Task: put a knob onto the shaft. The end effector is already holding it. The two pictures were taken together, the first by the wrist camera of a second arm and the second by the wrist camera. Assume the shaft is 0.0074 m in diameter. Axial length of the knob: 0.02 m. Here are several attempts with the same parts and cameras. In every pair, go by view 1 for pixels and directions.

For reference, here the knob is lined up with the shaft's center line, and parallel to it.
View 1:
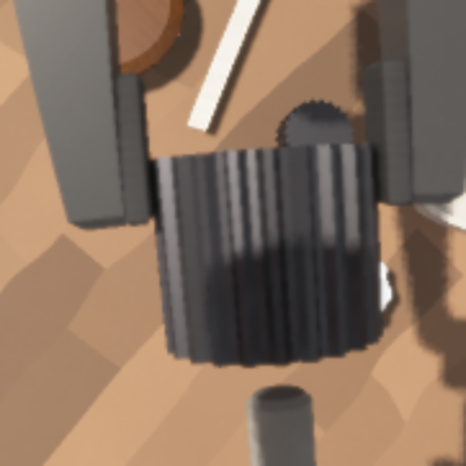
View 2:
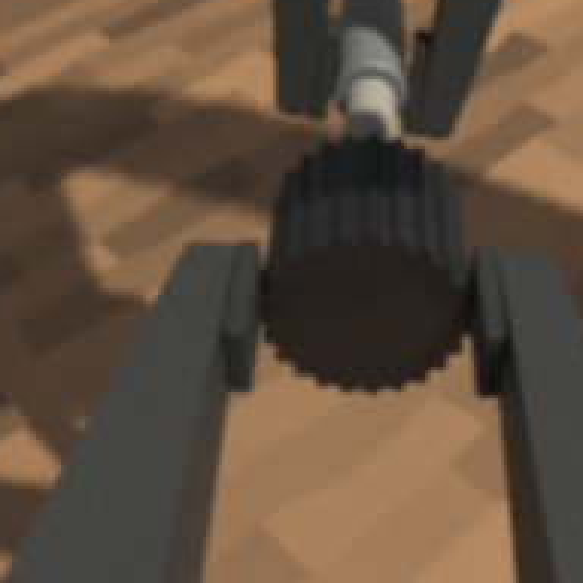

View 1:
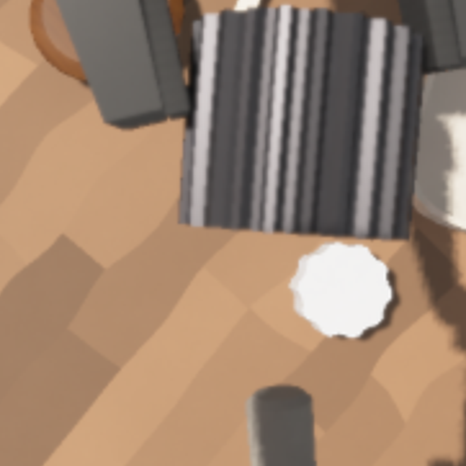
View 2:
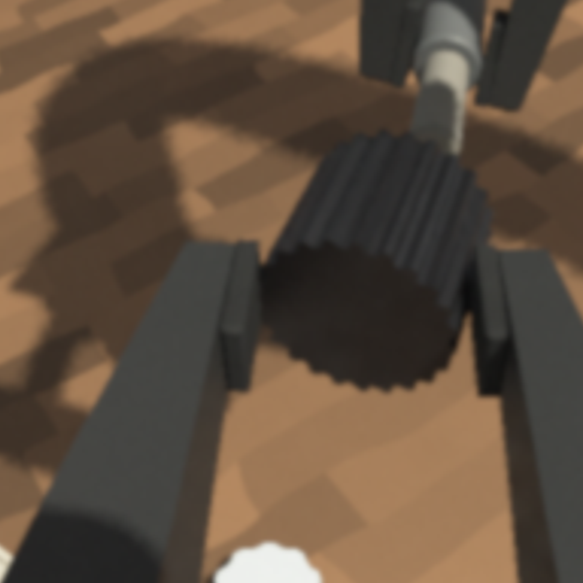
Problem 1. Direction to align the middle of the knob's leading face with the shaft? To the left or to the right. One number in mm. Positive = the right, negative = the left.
-3
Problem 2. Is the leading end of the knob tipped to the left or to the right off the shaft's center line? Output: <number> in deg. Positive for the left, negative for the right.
+8
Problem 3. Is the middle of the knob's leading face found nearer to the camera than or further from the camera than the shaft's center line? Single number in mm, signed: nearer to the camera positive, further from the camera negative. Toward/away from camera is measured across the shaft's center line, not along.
+3
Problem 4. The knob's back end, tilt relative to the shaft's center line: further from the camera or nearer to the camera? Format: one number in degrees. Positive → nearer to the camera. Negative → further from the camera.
-3
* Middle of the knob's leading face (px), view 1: x=293, y=229
